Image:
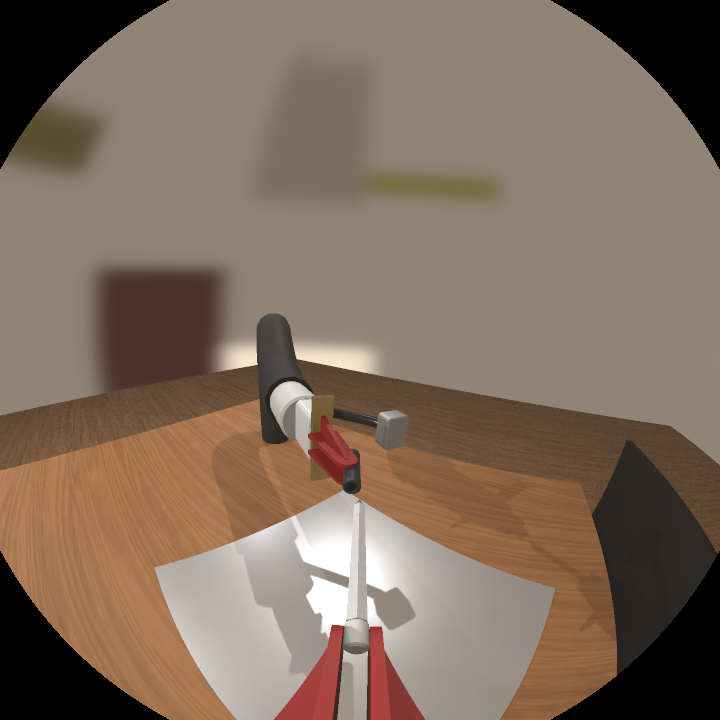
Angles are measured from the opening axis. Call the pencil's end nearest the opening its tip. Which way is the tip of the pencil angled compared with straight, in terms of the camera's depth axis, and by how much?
Away from the camera, 14.9°
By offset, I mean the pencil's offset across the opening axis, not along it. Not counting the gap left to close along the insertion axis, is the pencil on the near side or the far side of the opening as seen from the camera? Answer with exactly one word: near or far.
far
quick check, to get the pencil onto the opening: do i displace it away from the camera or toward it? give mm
toward the camera, 3.0 mm
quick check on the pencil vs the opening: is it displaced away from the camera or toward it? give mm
away from the camera, 3.0 mm
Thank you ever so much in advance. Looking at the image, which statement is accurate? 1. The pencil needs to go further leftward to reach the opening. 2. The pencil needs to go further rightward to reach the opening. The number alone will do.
1
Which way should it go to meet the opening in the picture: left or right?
Left
